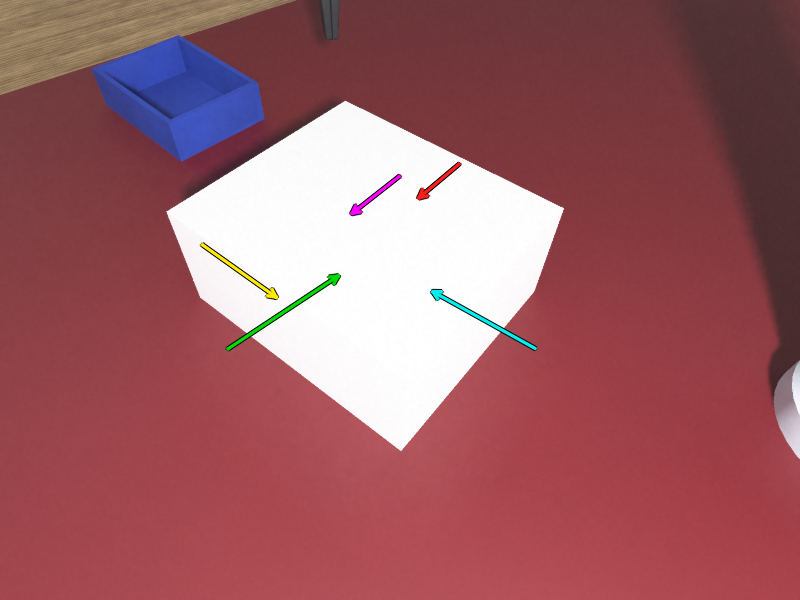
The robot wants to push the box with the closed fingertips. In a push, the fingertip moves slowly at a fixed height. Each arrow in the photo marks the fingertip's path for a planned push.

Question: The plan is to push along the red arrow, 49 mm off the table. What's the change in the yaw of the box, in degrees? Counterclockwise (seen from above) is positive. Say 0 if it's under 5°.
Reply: 0
